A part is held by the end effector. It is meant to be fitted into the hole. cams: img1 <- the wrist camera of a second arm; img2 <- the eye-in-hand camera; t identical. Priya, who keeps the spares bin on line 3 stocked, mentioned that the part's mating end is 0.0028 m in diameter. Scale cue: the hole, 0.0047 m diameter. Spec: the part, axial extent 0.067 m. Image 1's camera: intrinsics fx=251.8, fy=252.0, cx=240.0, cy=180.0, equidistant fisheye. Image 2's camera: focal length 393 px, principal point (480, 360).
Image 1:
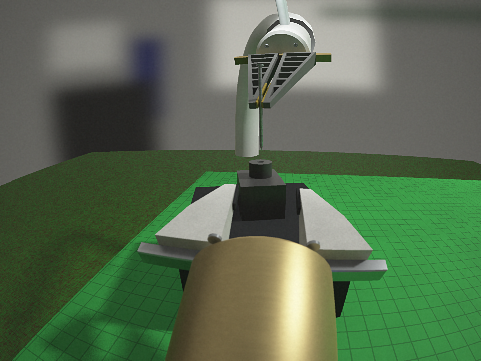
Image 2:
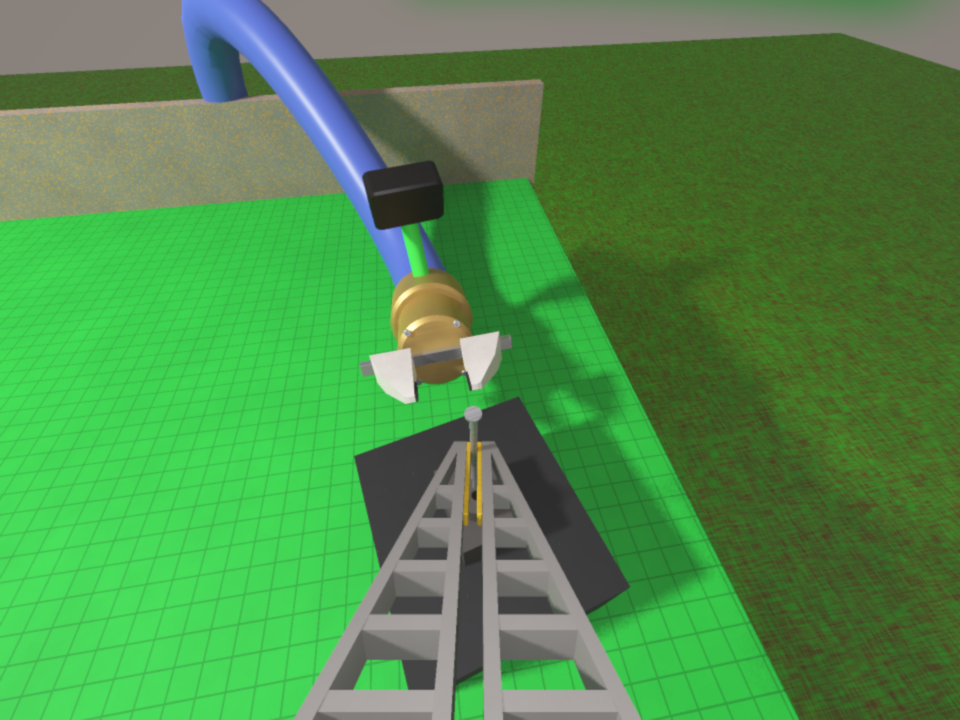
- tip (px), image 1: (261, 150)
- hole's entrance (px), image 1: (260, 161)
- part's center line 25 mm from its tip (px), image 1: (260, 118)
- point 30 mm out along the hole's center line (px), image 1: (260, 123)
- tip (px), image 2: (475, 489)
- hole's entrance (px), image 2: (476, 494)
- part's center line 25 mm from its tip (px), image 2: (474, 466)
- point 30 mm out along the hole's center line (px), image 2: (475, 468)
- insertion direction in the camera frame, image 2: [0.01, 0.64, 0.77]
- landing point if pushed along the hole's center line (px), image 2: (475, 496)
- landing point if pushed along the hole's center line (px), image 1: (261, 161)
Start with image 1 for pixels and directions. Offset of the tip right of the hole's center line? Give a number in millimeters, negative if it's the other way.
0.8
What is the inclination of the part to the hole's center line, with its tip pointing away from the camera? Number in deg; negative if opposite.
0
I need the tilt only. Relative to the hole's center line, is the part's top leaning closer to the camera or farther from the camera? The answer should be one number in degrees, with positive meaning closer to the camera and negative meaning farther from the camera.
0
